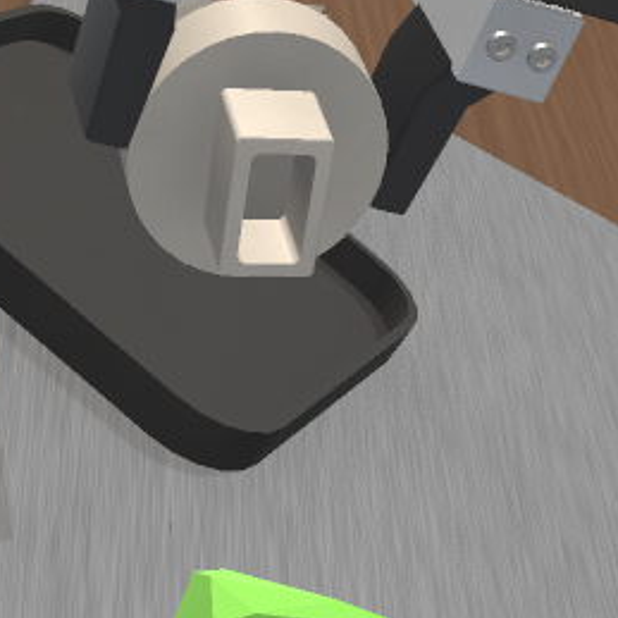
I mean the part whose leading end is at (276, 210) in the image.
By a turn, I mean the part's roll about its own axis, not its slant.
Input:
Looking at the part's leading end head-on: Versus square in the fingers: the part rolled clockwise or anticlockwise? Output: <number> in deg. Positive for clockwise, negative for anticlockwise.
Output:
-14
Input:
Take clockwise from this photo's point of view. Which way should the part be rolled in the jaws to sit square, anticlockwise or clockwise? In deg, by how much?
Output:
clockwise, 14 degrees
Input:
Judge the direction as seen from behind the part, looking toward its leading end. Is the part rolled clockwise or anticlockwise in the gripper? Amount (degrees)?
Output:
clockwise, 14 degrees
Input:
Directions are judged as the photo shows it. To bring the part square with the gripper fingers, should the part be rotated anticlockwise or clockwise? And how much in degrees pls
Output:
clockwise, 14 degrees
